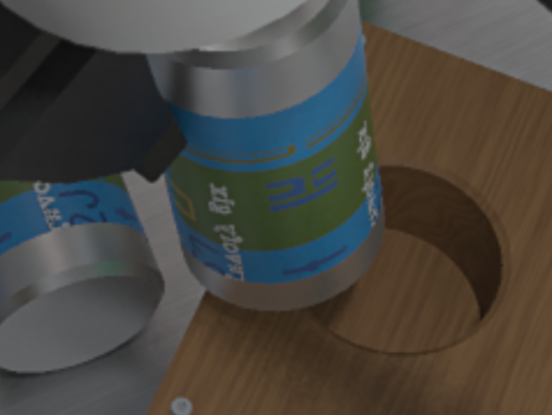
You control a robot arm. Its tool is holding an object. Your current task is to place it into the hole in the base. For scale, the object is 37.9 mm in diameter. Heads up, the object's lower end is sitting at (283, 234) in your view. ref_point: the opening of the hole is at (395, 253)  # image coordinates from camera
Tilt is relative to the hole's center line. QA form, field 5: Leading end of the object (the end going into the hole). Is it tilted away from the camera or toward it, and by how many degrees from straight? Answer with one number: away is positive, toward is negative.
-5°
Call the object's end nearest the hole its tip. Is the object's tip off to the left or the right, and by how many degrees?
The right, 13°
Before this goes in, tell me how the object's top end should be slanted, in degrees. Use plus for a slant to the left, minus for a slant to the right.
-13°
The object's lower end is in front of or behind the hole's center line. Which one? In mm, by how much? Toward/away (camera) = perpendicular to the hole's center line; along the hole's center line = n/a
in front, 7.2 mm
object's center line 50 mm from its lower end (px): (250, 54)
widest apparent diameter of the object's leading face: 183 px
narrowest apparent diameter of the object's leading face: 143 px
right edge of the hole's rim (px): (502, 278)
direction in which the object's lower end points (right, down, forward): [0.18, 0.58, 0.79]
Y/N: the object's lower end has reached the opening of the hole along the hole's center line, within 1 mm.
no
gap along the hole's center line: 9.2 mm
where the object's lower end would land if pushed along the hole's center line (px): (278, 258)
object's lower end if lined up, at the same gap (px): (402, 228)
